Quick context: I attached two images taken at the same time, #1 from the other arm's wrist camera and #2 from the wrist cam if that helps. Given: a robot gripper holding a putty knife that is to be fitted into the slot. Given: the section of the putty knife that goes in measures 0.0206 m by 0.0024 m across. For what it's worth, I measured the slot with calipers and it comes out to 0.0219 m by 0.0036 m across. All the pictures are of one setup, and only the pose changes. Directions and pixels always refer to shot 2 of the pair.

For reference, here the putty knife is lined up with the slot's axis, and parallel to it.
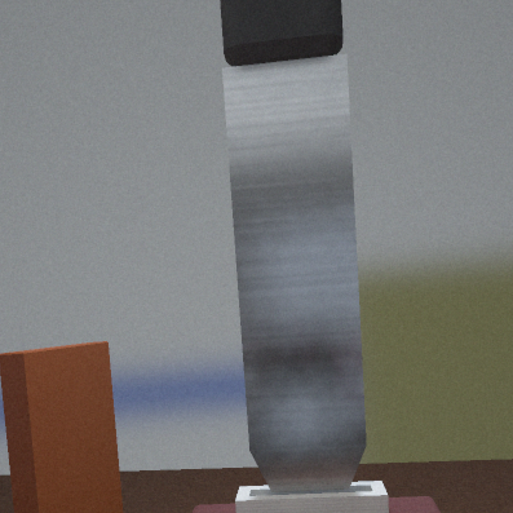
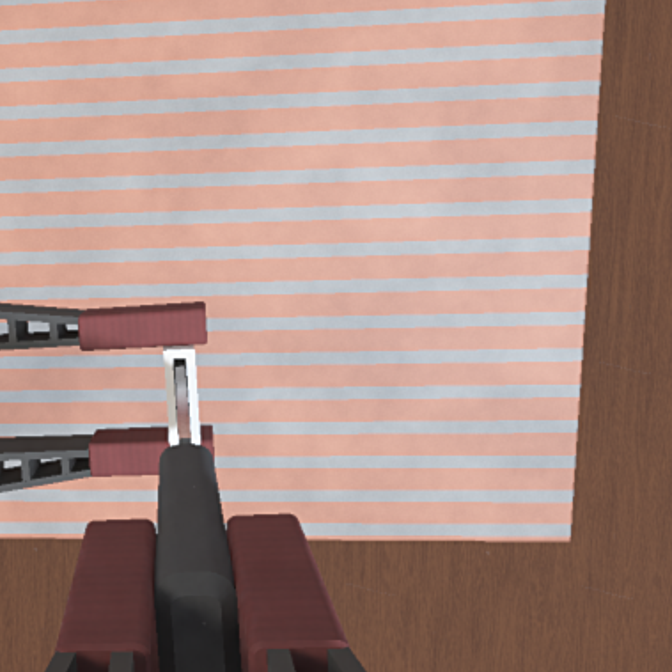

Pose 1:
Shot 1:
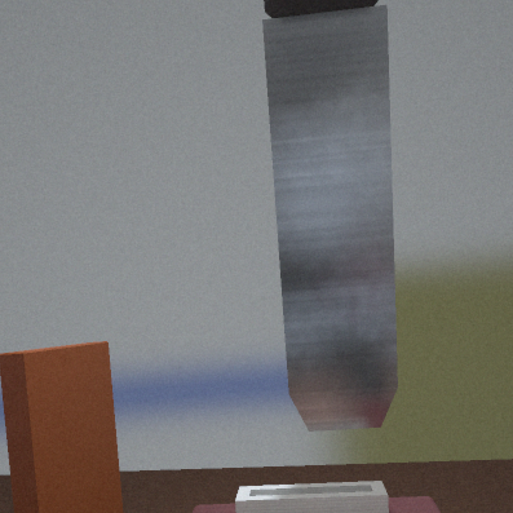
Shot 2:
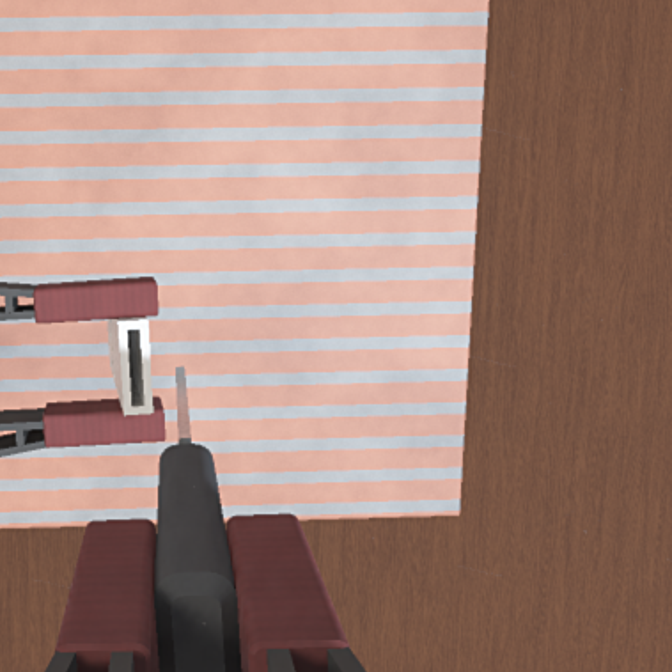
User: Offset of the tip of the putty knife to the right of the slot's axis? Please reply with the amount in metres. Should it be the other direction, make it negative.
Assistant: 0.0117
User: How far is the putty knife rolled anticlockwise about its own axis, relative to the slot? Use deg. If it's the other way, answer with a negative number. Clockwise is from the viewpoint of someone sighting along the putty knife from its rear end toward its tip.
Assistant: 1
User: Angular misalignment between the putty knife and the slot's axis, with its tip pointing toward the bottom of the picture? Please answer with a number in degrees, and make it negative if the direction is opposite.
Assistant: 0
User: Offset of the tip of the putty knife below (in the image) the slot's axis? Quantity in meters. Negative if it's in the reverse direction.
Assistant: 0.0066
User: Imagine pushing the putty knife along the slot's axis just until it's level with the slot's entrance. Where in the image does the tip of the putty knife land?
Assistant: (177, 391)
